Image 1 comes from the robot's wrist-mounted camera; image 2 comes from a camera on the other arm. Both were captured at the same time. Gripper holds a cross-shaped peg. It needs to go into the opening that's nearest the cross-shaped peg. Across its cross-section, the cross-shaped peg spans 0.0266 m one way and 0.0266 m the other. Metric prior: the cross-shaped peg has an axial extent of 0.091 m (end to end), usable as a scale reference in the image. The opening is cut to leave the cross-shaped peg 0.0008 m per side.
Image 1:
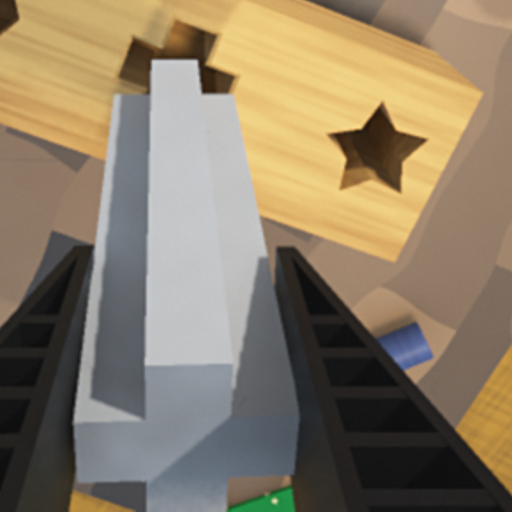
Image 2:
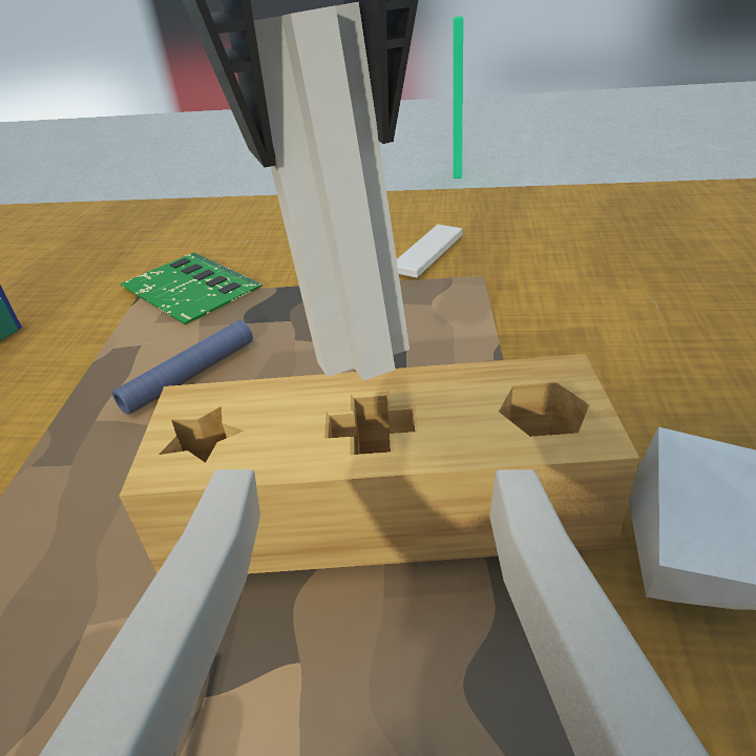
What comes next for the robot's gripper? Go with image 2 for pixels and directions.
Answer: Swing the cross-shaped peg's back end 4° right and 6° to the near side, pivoting on its tip. Turn it 21° clockwise, as seen from its back end. Shift the cross-shaped peg 1 mm to the near side. Then slide it straight in.
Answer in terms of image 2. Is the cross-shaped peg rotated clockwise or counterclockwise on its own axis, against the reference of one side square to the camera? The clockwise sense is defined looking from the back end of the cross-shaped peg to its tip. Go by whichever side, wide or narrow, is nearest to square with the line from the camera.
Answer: Counterclockwise
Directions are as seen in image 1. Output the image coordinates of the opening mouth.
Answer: (176, 78)
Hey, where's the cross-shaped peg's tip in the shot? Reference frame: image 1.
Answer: (174, 114)
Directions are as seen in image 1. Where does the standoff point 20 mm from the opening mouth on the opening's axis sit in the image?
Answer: (175, 102)
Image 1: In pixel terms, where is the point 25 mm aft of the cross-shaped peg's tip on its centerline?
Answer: (176, 170)
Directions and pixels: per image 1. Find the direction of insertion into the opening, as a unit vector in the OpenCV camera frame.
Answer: [-0.03, -0.30, 0.95]
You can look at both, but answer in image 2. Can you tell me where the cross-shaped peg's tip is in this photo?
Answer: (363, 356)
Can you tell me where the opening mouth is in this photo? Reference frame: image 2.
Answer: (370, 421)
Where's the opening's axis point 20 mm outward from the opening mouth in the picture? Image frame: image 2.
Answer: (365, 372)
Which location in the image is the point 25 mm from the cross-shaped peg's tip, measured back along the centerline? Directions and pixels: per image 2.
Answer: (348, 280)
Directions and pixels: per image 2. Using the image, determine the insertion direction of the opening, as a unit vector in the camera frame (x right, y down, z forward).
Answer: [0.07, 0.79, 0.60]
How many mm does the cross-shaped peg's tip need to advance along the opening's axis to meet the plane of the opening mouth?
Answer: 26 mm
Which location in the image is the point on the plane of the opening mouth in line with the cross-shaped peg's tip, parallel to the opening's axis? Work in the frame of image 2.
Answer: (370, 419)
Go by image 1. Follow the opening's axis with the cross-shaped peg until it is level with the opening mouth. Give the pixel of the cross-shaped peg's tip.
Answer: (176, 81)
